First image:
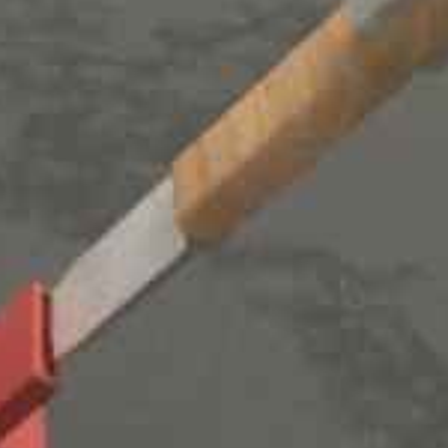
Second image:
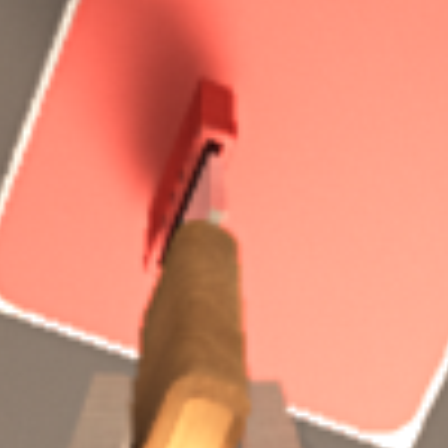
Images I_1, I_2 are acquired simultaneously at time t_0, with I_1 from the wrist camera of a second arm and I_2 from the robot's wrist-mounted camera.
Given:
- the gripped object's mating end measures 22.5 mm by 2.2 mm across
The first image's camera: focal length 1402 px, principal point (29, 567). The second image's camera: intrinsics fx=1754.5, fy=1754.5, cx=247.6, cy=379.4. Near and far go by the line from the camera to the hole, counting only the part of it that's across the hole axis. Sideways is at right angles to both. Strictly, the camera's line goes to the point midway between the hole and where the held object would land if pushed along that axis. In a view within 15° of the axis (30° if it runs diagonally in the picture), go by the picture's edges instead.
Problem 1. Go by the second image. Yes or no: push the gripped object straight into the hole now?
Yes. It's lined up and straight, so slide it straight in.
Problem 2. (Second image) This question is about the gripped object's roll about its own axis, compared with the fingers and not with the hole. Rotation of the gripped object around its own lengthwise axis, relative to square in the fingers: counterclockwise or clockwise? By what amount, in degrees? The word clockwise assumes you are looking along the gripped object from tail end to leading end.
clockwise, 20 degrees
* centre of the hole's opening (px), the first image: (48, 333)
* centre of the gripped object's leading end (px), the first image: (54, 327)
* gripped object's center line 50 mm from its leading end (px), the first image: (247, 156)
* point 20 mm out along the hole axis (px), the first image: (119, 270)
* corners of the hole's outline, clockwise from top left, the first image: (41, 289), (53, 297), (55, 379), (42, 372)
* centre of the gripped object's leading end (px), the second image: (191, 208)
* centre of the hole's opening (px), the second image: (189, 205)
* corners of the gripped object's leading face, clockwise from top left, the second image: (209, 153), (216, 155), (173, 262), (166, 260)
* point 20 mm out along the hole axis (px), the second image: (189, 245)
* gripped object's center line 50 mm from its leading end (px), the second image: (189, 318)
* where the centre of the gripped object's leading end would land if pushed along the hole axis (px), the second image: (191, 204)
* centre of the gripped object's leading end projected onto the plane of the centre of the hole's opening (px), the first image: (47, 334)
